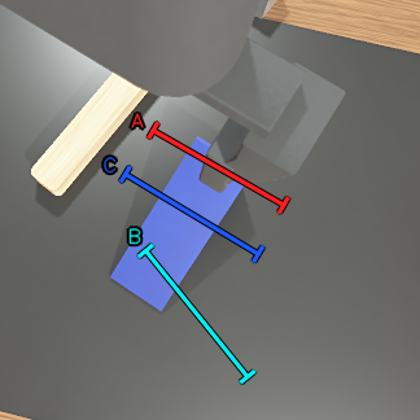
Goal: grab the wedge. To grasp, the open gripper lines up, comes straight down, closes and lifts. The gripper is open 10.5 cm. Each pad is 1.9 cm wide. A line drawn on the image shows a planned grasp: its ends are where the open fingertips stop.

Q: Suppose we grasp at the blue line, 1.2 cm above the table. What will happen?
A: It's held firmly, and lifts cleanly.
